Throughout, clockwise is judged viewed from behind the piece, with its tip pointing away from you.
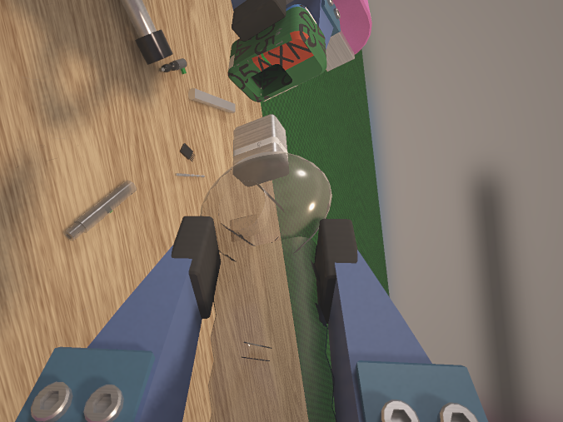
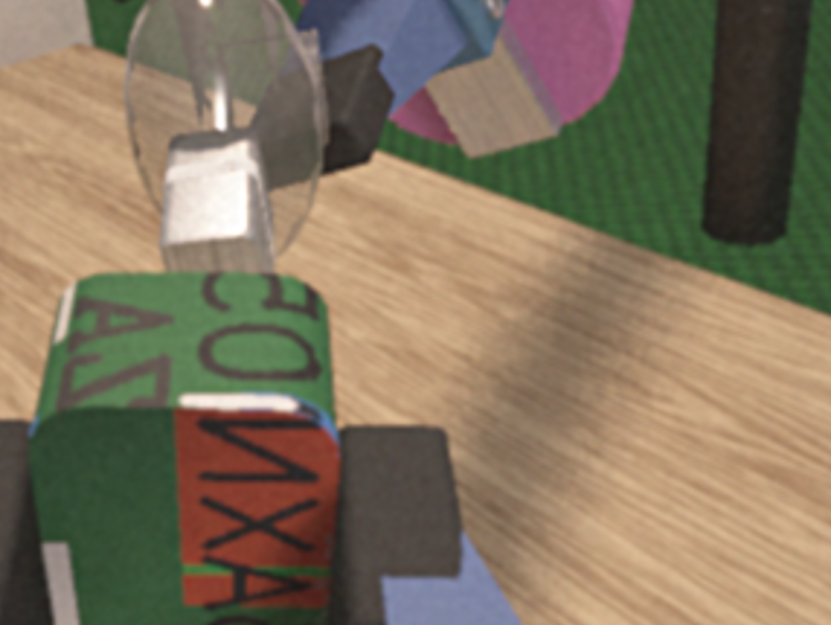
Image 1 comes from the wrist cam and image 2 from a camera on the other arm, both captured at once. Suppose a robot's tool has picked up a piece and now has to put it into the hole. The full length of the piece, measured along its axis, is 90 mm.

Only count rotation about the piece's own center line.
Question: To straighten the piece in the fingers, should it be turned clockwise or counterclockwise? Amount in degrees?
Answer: 24° clockwise
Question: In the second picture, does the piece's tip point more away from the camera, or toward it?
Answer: toward
